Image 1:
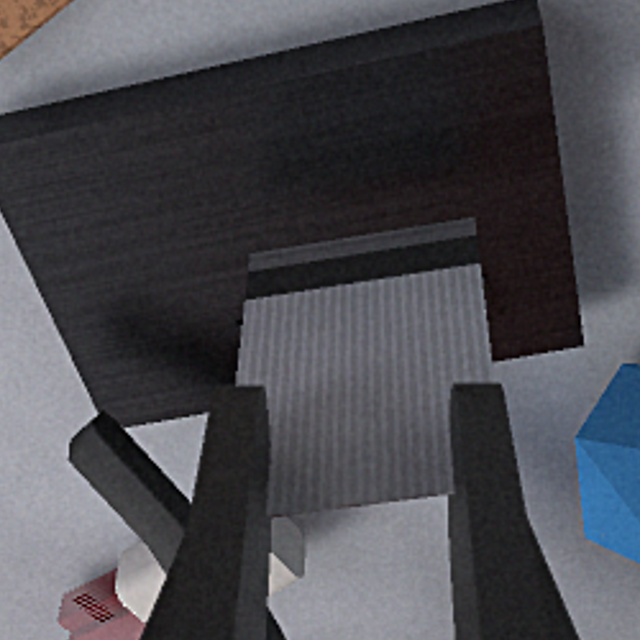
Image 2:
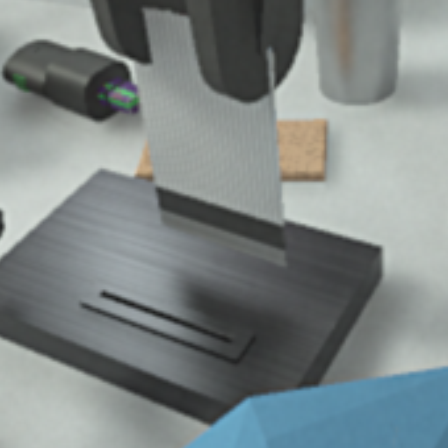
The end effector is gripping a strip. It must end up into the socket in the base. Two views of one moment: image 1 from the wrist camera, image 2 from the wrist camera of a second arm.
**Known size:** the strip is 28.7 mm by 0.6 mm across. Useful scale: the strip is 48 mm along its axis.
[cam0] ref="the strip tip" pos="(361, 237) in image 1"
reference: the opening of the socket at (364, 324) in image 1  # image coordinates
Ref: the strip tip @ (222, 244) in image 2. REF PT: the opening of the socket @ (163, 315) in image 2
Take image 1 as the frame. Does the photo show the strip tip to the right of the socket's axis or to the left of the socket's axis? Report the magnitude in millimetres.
0.4 mm left
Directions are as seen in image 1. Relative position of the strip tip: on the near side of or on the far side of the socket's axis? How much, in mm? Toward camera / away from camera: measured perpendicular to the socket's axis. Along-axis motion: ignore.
17.3 mm to the near side
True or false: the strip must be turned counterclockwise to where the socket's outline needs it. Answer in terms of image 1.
True
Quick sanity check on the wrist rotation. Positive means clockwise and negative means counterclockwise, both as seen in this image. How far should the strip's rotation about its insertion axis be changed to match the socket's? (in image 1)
-2°
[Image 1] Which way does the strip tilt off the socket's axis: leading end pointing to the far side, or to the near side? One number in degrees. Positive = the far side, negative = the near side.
0
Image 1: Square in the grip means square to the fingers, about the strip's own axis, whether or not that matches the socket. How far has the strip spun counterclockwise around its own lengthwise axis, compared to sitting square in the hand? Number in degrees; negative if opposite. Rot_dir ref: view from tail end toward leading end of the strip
+10
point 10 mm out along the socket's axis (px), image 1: (364, 369)
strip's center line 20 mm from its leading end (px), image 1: (361, 333)
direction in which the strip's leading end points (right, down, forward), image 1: [0.01, -0.70, 0.71]
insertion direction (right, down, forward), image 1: [0.01, -0.70, 0.71]
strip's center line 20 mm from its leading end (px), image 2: (211, 160)
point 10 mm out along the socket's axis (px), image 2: (156, 276)
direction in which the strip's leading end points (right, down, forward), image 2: [0.09, 0.80, 0.59]
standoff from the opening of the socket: 5.4 mm
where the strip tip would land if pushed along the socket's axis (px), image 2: (224, 264)
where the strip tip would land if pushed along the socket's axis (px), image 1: (361, 214)
